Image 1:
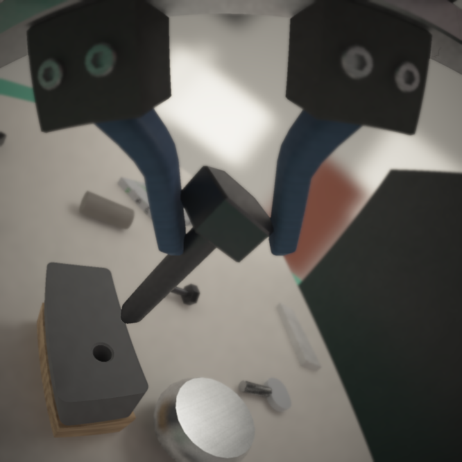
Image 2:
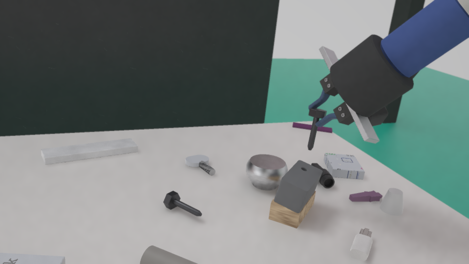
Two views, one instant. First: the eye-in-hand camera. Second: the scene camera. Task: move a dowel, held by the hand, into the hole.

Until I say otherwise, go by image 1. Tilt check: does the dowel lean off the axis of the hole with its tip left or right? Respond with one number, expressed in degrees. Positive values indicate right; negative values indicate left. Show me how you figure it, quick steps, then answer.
Tip at (126, 318)
30 mm back along its center line: (188, 254)
If it were straight, that would be at (161, 234)
The difference has a component of 32.0 px right
At about 4.49 px/mm, that's 32.0 / 4.49 = 7.1 mm
Its rear end leans asin(7.1 / 30) = 14° that way, so its tip points left
Answer: -14
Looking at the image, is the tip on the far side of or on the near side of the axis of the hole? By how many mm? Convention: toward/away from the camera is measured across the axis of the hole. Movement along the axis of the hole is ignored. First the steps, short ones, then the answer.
Image 1: tip at (126, 318), hole at (102, 352)
Image 2: tip at (309, 150), hole at (304, 169)
Let g be the gap along the axis, d the offset away from image 1's camera, and s the offset to the right in image 1
s ≈ 3.7 mm
In image 1 it looks 11.7 mm out along the axis: 0.53 g + 0.85 d - 0.03 s = 11.7
In image 2 it looks 22.6 mm out along the axis: 0.9 g - 0.35 d + 0.27 s = 22.6
Solving: g = 23.7 mm, d = -0.9 mm
Answer: 0.9 mm to the near side
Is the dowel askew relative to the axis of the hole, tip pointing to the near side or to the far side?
Far side
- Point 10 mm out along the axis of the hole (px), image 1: (107, 337)
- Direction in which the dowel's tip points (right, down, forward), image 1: [-0.68, 0.66, 0.31]
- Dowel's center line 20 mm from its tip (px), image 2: (313, 133)
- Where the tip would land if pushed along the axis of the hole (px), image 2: (303, 167)
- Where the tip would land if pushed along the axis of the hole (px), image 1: (111, 358)
